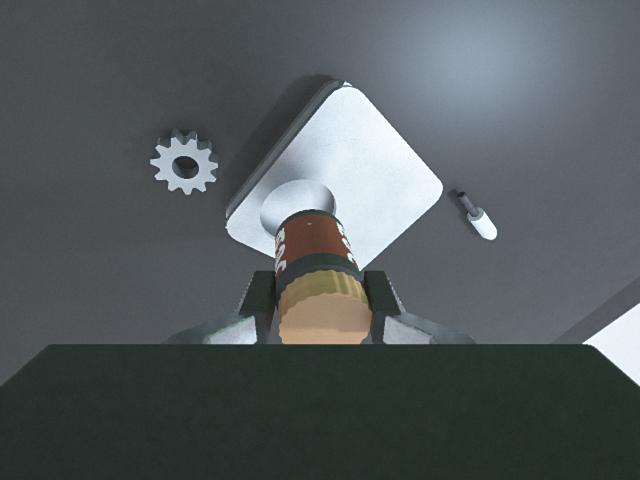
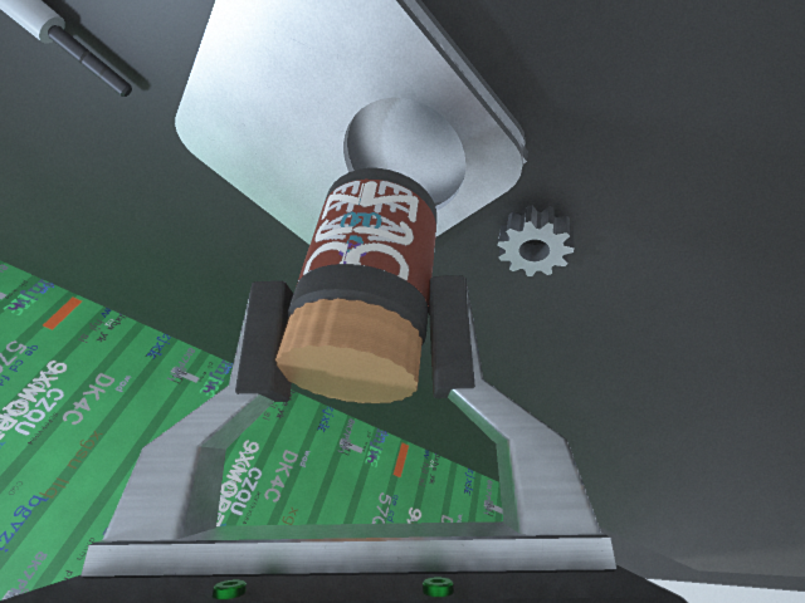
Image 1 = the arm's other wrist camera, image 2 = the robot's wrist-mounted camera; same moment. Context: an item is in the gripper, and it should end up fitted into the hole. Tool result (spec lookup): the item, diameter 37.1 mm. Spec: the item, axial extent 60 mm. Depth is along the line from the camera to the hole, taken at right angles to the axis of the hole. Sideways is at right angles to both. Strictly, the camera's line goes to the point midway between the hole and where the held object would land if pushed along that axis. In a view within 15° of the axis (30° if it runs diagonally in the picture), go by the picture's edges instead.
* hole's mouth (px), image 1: (299, 214)
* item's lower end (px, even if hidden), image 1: (310, 238)
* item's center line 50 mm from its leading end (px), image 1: (323, 307)
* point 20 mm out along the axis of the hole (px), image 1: (307, 234)
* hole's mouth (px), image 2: (402, 163)
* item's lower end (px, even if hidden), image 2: (382, 211)
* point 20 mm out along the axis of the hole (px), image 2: (387, 194)
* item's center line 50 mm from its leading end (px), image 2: (354, 343)
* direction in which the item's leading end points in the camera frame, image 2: [0.12, -0.83, 0.55]
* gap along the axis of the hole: 26 mm
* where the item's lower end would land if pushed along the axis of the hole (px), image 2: (402, 169)
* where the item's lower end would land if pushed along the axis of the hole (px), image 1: (299, 211)
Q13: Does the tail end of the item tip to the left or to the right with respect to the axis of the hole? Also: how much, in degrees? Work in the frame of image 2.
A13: right, 10°
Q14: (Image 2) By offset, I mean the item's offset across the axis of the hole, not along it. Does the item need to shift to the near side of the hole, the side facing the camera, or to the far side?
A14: near
